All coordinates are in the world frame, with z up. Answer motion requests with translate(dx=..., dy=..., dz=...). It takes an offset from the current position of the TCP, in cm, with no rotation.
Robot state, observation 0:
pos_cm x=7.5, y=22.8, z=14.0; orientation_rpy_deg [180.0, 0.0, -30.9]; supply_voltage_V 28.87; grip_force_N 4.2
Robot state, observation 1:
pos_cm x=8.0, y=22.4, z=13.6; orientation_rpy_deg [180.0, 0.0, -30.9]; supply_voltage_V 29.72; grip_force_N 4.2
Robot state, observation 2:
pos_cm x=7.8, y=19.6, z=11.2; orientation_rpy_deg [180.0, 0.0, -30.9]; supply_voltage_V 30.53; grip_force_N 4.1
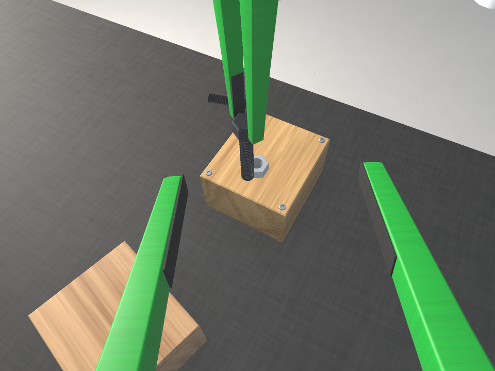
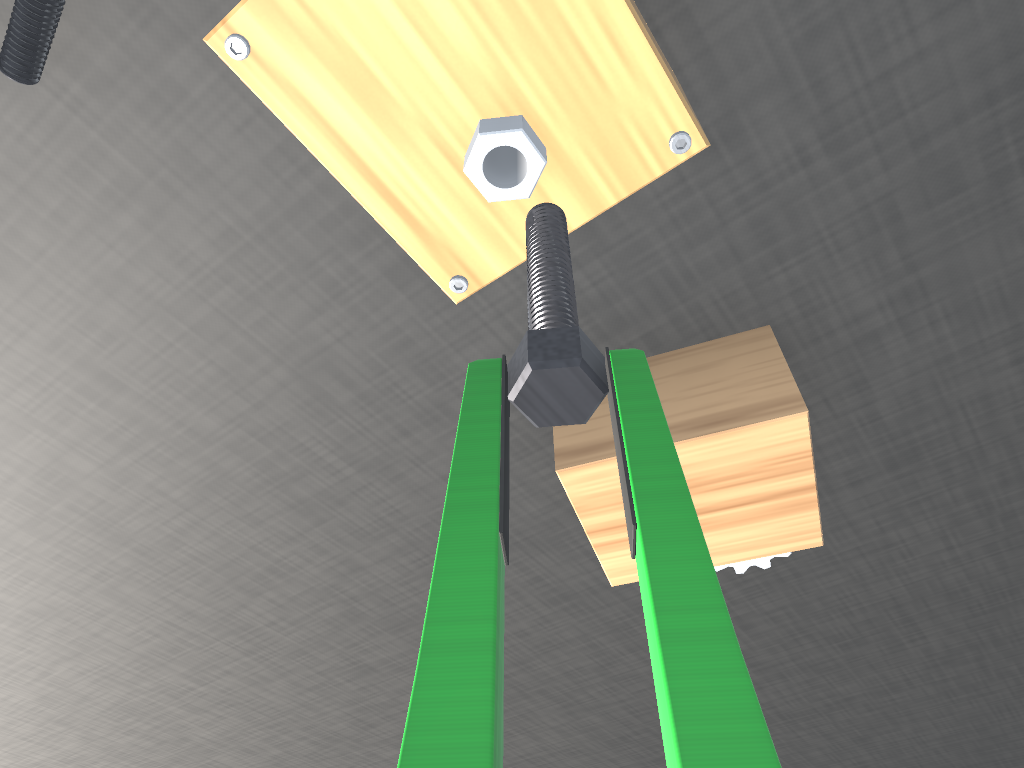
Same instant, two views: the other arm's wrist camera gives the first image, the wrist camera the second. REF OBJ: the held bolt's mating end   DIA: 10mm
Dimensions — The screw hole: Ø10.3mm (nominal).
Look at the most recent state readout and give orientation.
[180.0, 0.0, -30.9]
